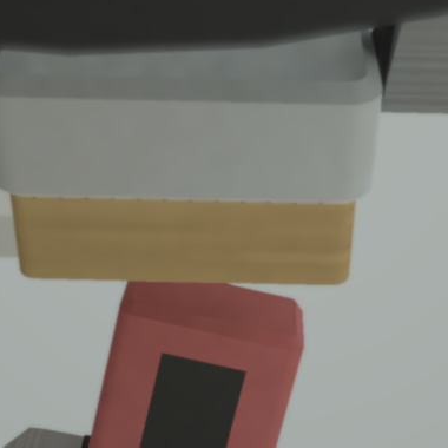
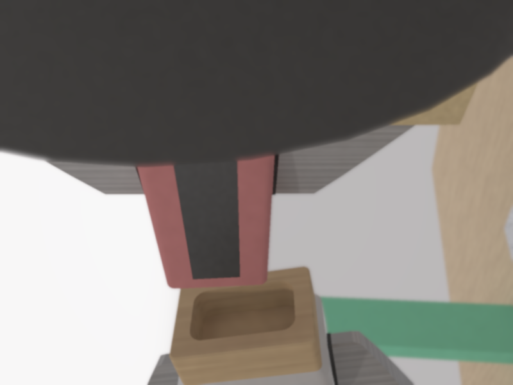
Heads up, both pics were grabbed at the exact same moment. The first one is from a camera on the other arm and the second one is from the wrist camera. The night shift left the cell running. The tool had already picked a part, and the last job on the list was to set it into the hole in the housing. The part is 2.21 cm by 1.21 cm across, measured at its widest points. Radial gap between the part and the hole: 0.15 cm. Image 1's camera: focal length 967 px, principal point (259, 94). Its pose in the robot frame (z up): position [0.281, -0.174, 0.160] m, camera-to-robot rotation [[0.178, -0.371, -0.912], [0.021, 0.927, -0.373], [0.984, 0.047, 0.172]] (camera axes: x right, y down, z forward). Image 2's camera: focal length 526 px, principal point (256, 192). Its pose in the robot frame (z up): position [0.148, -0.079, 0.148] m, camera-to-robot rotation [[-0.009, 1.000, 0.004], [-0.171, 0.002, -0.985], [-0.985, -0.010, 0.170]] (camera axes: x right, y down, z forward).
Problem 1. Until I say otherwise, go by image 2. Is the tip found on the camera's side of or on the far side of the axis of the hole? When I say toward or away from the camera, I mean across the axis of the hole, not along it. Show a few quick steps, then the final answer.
Image 2: tip at (217, 265), hole at (242, 309)
Image 1: tip at (216, 299), hole at (191, 213)
Let g be the gap along the axis, d the offset away from image 2's camera, and s the offset to the right in image 2
s ≈ -2.2 mm
In image 2 it looks 11.0 mm out along the axis: 0.67 g + 0.74 d + 0.01 s = 11.0
In image 1 it looks 10.3 mm out along the axis: 0.8 g - 0.56 d - 0.22 s = 10.3
Solving: g = 13.9 mm, d = 2.3 mm
So: Far side
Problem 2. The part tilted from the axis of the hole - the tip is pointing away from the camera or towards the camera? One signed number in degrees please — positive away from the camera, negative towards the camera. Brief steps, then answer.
If it were straight, the part would be seen about 48° from end-on
It's seen about 30° from end-on
Its back end leans 48 - 30 = 18° towards the camera, so its tip points away from the camera
So: 18
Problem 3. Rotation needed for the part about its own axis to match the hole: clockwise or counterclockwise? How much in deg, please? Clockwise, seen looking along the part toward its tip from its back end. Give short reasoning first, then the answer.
Across its tip, its midline runs from (173, 267) to (260, 263)
Matched to the hole, that would run from (173, 265) to (260, 265)
So it's rolled about 3° counterclockwise
So: Clockwise, 3°
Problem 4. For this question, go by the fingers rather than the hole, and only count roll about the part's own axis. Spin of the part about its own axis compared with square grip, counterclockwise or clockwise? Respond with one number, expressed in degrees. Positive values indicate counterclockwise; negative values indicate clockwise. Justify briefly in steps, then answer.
Across its tip, its midline runs from (173, 267) to (260, 263)
Square in the fingers, that would run from (173, 265) to (260, 265)
So it's rolled about 3° counterclockwise
So: 3
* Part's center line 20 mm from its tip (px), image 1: (181, 440)
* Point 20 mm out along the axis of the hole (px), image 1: (193, 345)
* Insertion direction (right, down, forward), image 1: [0.02, -0.86, -0.50]
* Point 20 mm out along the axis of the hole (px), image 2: (222, 249)
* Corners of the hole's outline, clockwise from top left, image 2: (194, 292), (292, 279), (295, 328), (188, 341)
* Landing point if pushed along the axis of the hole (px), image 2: (231, 305)
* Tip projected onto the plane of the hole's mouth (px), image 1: (216, 205)
